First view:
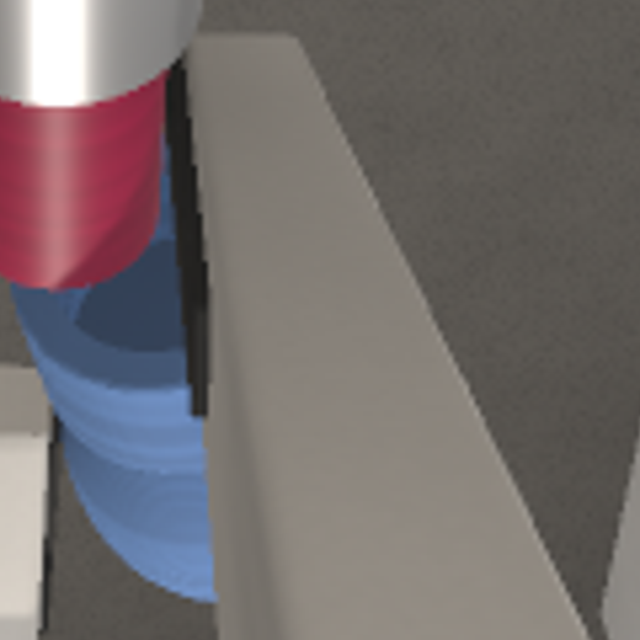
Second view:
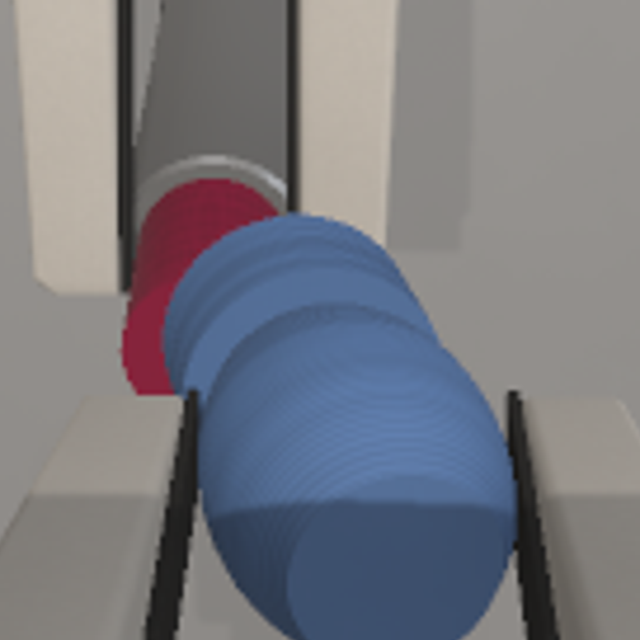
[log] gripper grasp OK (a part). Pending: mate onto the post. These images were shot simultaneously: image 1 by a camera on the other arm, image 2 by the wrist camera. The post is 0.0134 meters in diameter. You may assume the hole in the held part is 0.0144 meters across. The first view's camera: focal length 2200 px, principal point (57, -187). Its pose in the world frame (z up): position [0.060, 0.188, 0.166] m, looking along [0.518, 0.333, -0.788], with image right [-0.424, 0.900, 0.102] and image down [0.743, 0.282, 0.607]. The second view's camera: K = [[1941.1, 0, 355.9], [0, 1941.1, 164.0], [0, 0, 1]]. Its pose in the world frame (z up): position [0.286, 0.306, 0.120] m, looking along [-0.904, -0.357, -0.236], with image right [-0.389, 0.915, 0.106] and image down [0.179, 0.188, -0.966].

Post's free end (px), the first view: (57, 202)
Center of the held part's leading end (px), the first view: (157, 254)
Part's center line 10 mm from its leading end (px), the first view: (180, 336)
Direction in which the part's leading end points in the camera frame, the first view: [-0.19, -0.70, -0.69]
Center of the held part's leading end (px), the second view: (288, 330)
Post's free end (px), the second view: (205, 351)
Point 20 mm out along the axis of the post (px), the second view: (195, 480)
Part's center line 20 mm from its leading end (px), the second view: (344, 456)
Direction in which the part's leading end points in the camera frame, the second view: [-0.22, -0.35, 0.91]
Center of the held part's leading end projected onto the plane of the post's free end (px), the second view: (287, 319)
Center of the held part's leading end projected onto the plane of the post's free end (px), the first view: (158, 237)
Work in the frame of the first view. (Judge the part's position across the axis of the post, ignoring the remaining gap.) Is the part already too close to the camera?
Yes
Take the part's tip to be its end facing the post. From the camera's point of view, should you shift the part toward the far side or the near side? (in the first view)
The far side
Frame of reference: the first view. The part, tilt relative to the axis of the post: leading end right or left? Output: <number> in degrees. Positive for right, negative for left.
-11
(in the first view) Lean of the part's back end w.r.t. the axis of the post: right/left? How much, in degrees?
Right, 11 degrees
